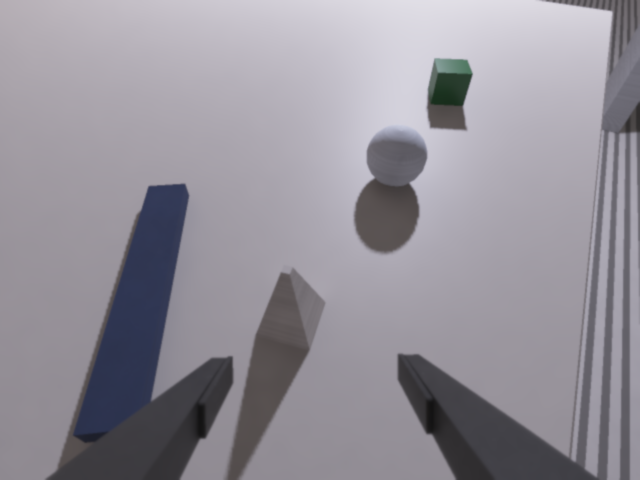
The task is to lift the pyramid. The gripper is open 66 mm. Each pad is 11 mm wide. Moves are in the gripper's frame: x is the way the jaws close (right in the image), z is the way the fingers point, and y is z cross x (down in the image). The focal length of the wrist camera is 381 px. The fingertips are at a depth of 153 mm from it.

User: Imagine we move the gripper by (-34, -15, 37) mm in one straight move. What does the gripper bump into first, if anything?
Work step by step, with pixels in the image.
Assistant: Path of the gripper's tip: (315, 367) to (247, 310)
Height above the table: 71 mm to 56 mm
Nothing is in the way.
Answer: Nothing

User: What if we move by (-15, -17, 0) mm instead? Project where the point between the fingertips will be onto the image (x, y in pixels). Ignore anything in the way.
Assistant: (278, 326)

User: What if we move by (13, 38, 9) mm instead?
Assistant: (347, 445)
